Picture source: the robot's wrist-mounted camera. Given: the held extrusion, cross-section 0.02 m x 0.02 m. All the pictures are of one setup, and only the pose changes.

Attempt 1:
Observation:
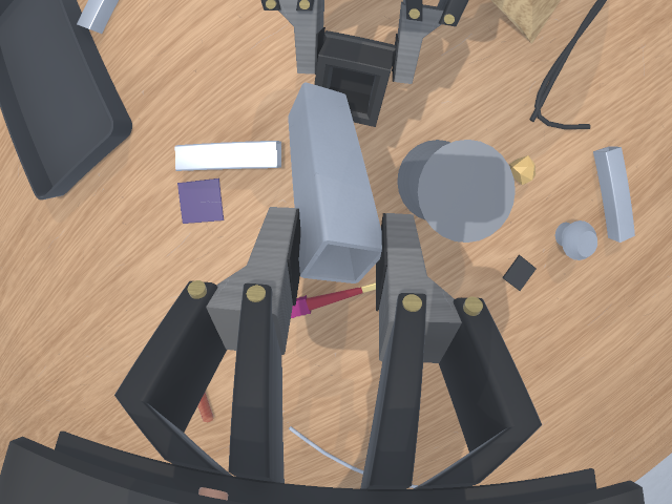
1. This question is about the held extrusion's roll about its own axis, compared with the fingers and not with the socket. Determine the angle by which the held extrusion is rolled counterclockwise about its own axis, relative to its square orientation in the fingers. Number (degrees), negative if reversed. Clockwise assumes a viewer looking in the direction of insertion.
-24
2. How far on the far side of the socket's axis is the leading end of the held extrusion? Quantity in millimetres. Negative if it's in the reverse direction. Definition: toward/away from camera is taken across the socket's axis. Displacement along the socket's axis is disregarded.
6

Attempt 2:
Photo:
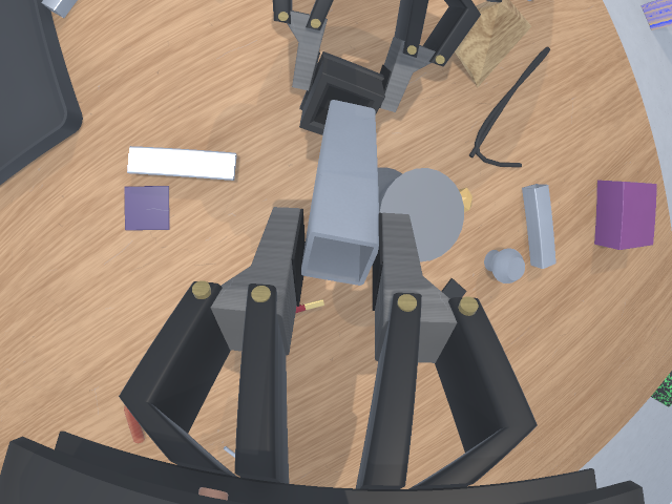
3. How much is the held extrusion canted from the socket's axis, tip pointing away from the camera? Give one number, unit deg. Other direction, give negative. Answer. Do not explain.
-1
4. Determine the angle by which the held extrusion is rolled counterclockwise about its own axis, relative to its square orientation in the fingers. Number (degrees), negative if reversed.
-11
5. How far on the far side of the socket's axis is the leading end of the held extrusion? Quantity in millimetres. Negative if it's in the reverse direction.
0

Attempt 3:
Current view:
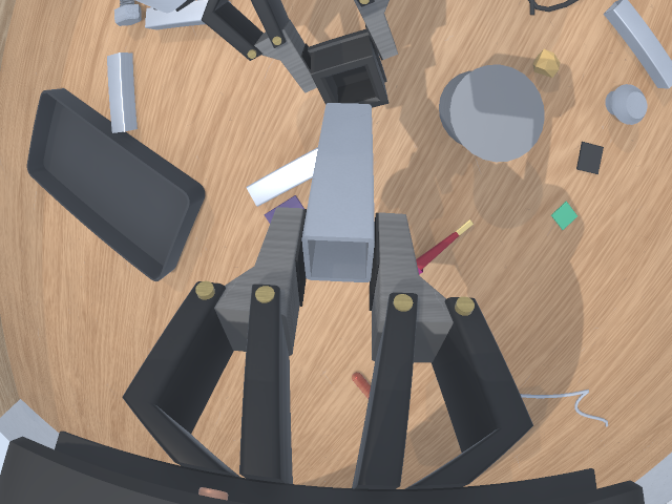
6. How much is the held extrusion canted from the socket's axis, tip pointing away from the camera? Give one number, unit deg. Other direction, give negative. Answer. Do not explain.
12
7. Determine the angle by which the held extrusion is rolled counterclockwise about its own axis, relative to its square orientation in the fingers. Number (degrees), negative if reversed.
1
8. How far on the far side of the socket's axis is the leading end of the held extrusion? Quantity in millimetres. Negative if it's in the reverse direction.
-1

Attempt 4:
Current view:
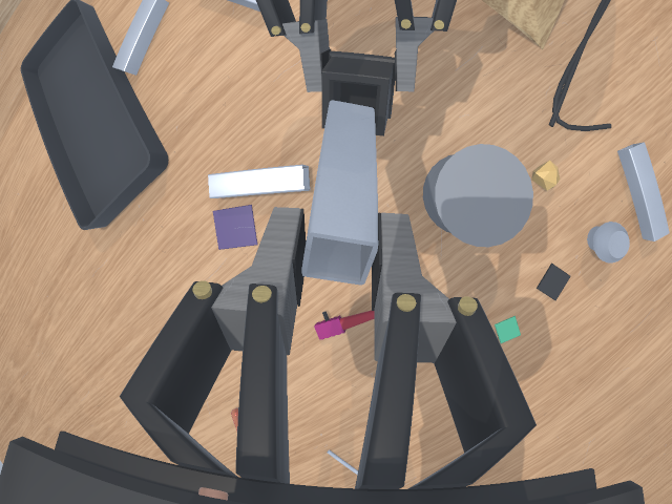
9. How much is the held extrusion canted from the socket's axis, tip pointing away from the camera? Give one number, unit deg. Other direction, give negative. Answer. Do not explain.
3
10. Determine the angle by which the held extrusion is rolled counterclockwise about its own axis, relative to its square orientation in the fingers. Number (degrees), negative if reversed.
-9
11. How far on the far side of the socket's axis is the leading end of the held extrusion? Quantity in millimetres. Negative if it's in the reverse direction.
3

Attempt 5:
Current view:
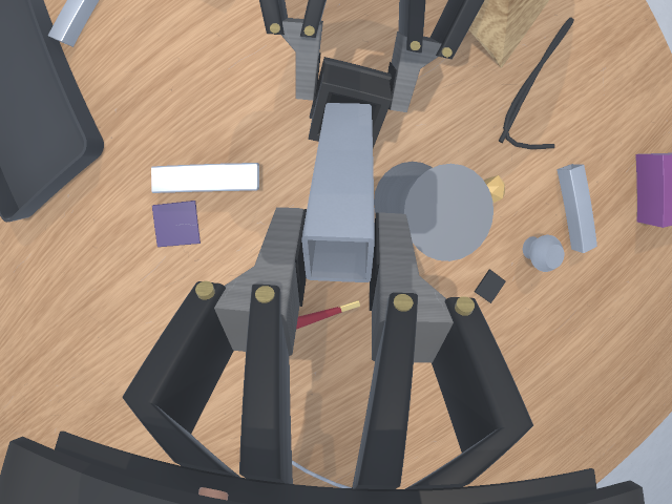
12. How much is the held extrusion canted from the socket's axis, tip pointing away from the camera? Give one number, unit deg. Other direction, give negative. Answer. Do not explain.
2
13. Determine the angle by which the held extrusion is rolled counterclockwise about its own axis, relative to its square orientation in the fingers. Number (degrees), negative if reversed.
2
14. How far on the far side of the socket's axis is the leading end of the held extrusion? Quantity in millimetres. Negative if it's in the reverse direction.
0

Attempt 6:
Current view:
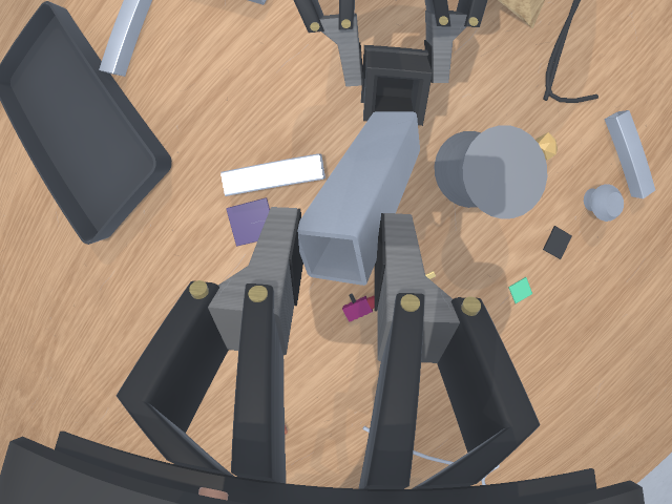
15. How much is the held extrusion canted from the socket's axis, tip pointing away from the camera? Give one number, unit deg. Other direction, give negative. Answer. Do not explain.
9
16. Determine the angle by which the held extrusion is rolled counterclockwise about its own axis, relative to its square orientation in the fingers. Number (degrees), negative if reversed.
13
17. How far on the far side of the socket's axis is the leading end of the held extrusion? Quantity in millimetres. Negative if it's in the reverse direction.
3

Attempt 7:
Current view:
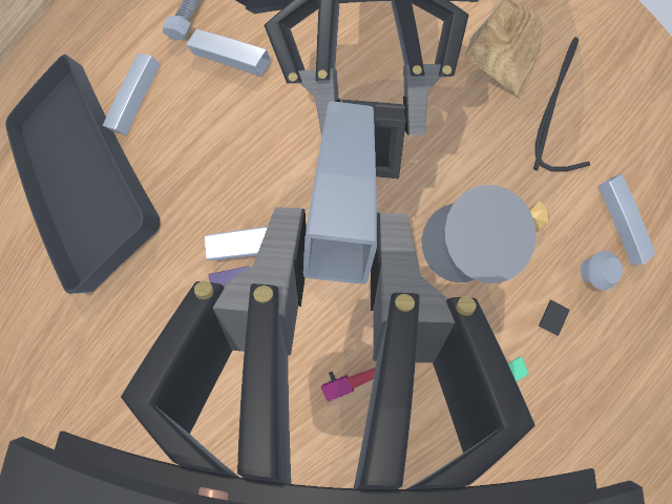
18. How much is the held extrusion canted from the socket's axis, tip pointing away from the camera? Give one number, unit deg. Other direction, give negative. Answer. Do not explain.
-12
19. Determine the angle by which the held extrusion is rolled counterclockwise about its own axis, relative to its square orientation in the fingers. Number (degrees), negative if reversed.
-5
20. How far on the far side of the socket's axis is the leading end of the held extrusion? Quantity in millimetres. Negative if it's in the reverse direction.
-15

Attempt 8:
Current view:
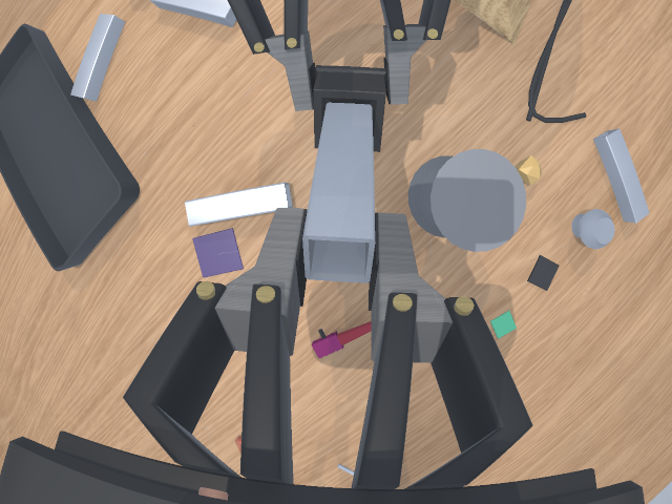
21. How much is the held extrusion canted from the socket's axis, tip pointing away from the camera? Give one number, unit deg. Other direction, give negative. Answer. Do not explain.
0
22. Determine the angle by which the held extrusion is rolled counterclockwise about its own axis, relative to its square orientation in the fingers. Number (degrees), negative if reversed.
0
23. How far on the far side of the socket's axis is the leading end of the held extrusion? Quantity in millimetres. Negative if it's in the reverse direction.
0
